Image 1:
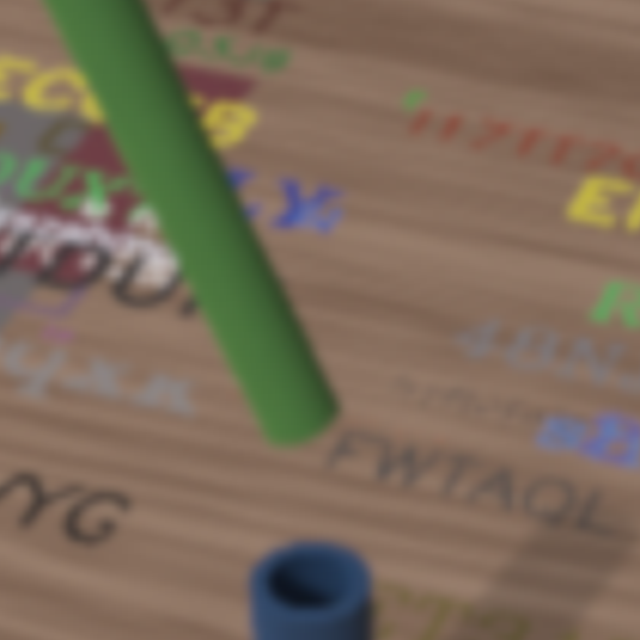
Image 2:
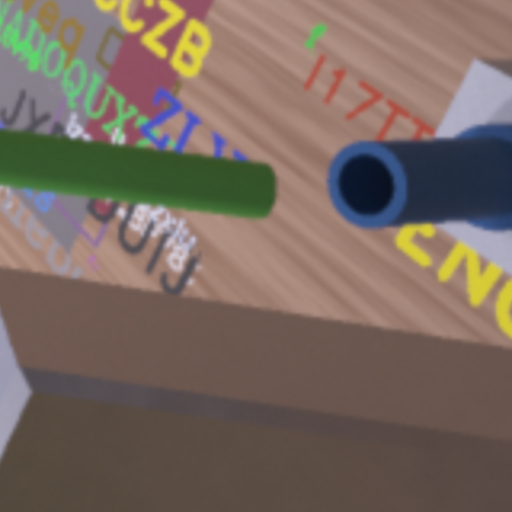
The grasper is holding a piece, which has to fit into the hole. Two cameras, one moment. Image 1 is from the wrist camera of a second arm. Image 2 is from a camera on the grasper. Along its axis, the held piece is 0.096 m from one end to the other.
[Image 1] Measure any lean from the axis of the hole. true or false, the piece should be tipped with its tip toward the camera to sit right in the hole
false

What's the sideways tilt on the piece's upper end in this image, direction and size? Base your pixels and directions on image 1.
Left, 21°

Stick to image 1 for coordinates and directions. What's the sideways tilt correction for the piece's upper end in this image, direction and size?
Right, 21°
